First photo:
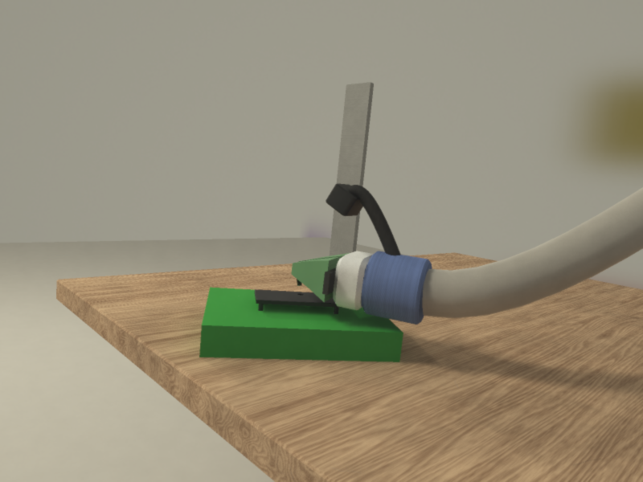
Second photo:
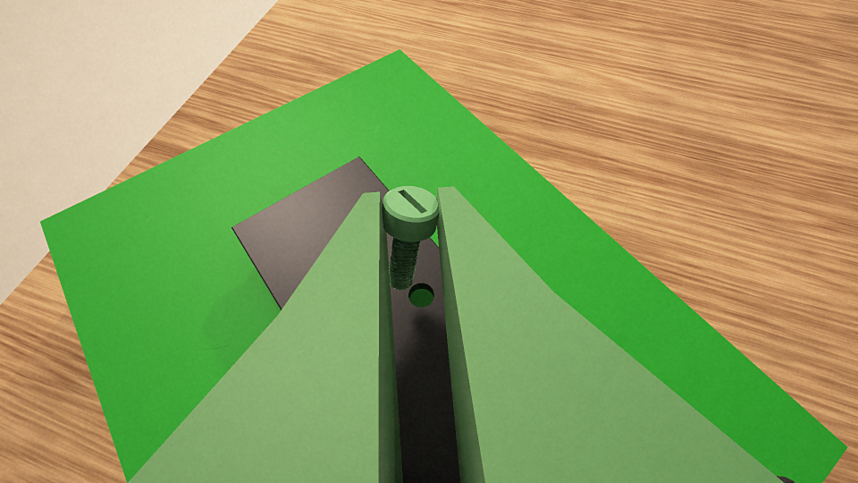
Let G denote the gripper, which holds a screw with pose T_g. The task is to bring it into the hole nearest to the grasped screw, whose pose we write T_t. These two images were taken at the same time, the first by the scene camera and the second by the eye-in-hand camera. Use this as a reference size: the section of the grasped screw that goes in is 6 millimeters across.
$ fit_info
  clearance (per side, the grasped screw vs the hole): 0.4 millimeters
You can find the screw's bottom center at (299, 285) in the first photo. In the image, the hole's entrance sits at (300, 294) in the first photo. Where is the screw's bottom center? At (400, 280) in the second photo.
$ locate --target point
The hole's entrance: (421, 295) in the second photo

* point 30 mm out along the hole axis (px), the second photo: (418, 240)
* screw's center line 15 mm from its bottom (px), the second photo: (407, 234)
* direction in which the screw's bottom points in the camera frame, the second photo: [-0.15, 0.73, 0.67]
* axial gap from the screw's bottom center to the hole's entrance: 1.07 cm
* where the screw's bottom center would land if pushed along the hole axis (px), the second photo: (403, 296)
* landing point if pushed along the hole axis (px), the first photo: (298, 295)
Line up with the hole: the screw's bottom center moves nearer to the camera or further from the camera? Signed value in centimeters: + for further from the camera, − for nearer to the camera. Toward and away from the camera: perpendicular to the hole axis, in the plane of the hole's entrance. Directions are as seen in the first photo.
0.44
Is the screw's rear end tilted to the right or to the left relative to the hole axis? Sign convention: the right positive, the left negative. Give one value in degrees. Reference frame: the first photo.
-12
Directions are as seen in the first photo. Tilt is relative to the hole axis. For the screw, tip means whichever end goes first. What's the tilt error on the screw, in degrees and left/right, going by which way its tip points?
12° right
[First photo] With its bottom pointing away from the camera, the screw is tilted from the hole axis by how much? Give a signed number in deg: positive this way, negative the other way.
-17
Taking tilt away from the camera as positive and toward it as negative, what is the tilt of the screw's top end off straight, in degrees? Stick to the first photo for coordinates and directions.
+17°
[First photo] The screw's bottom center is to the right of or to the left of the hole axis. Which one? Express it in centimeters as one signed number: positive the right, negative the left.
-0.19
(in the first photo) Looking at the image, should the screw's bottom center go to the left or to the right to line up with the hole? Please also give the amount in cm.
0.19 cm right
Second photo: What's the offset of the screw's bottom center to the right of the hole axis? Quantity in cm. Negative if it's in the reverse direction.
-0.48
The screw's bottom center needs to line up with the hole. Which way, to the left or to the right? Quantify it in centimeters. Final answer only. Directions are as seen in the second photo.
0.48 cm right
